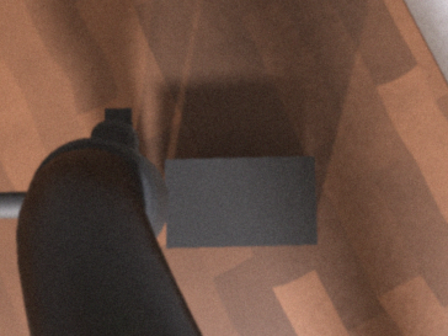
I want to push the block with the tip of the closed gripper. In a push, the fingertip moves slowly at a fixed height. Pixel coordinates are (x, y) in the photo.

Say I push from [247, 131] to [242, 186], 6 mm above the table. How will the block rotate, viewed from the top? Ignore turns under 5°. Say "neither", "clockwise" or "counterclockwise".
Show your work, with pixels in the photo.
In the photo, it goes mostly down.
The center of mass is at [240, 202].
The push's line passes through the center of mass.
Pushing down, through the center of mass, slides it with almost no turn.
Answer: neither
